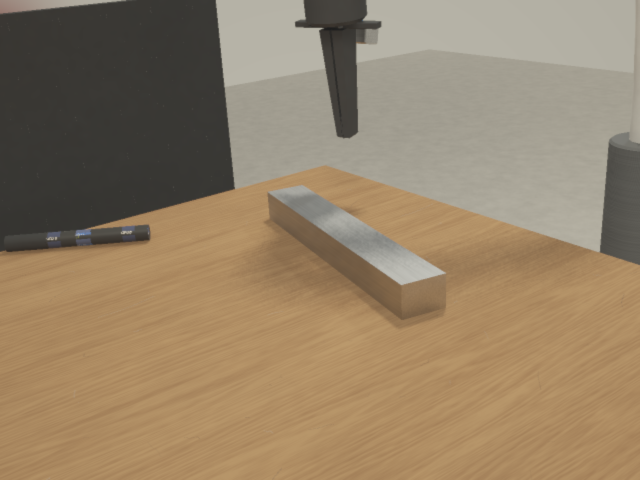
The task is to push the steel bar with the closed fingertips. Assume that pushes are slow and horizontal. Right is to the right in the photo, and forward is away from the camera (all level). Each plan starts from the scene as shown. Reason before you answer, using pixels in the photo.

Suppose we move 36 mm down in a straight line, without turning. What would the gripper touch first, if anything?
Path of the gripper's tip: (347, 135) to (349, 168)
Height above the table: 79 mm to 42 mm
Nothing is in the way.
Answer: Nothing

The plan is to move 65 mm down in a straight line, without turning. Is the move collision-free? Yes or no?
Path of the gripper's tip: (347, 135) to (350, 195)
Height above the table: 79 mm to 13 mm
Nothing is in the way.
Answer: Yes

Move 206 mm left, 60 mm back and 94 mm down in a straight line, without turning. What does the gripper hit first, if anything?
Path of the gripper's tip: (347, 135) to (152, 250)
Height above the table: 79 mm to -15 mm
After 194 mm, a finger hits the table at (181, 234).
Answer: The table
